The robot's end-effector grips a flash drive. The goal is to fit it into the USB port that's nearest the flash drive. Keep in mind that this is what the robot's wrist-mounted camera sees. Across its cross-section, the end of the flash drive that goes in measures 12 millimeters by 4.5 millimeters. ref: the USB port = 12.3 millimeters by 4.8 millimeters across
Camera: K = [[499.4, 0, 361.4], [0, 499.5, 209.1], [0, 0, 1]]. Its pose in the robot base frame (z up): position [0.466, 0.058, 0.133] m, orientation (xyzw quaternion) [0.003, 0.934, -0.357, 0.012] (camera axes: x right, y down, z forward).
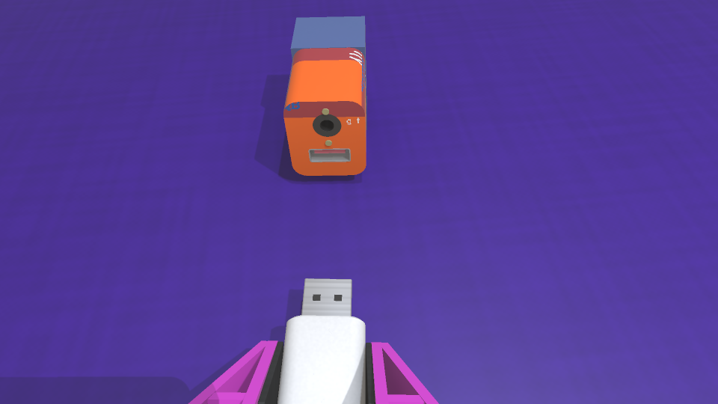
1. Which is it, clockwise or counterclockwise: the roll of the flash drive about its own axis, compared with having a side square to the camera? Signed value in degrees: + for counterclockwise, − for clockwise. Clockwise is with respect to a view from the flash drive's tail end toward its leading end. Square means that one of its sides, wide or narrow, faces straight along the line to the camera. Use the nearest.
3
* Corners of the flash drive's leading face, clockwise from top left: [304, 277], [352, 278], [351, 288], [305, 287]
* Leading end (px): [328, 283]

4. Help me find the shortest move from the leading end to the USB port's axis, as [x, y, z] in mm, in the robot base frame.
[1.5, 0.0, 3.6]
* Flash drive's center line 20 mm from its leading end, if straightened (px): [324, 356]
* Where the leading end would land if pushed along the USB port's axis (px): [335, 163]

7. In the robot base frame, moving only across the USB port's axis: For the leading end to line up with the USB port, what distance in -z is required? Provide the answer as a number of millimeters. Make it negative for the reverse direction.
-3.6
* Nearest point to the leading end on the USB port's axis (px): [321, 275]

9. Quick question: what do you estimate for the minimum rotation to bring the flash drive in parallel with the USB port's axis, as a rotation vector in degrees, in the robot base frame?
[0, 0, 0]
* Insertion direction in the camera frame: [0.00, -0.74, 0.67]
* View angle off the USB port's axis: 42°
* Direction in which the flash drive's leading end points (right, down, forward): [0.00, -0.74, 0.67]
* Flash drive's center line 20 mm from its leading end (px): [324, 356]

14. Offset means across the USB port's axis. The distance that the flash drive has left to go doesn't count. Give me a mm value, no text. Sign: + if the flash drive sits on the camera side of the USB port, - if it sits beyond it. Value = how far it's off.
-3.4

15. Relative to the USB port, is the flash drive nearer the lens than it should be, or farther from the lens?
Farther
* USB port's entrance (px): [329, 155]
